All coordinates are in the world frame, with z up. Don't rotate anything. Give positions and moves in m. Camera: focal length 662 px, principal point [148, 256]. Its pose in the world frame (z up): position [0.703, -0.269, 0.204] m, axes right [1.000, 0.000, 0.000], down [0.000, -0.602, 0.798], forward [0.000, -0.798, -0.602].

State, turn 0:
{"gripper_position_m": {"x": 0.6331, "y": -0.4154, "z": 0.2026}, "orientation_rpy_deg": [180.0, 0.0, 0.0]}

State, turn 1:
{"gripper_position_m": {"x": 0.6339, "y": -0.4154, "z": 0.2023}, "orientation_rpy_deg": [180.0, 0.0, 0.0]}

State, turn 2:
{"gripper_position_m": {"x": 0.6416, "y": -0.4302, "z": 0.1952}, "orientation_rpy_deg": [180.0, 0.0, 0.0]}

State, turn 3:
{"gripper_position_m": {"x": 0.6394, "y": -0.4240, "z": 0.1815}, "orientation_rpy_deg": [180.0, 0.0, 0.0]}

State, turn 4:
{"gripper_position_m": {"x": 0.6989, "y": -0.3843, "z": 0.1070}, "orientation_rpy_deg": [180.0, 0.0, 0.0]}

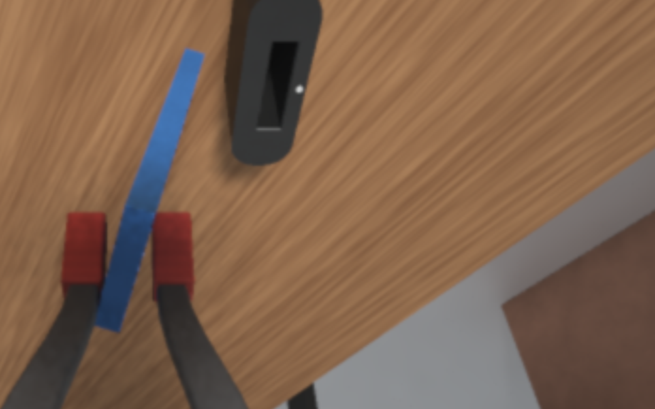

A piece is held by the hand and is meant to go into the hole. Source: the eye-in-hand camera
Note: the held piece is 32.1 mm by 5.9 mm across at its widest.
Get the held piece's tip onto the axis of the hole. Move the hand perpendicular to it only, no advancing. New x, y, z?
{"x": 0.7293, "y": -0.3857, "z": 0.1070}
